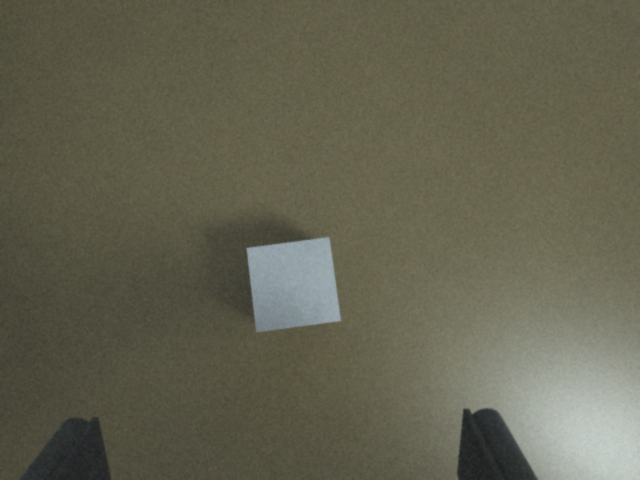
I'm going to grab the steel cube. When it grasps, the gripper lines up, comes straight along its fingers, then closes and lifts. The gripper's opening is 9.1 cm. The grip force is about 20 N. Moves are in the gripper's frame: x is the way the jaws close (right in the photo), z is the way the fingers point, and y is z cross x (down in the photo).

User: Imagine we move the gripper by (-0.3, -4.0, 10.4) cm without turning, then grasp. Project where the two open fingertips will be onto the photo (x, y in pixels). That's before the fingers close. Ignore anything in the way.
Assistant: (188, 204) and (388, 200)

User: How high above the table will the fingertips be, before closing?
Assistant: 3.3 cm

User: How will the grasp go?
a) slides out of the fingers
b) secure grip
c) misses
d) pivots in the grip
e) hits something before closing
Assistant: c
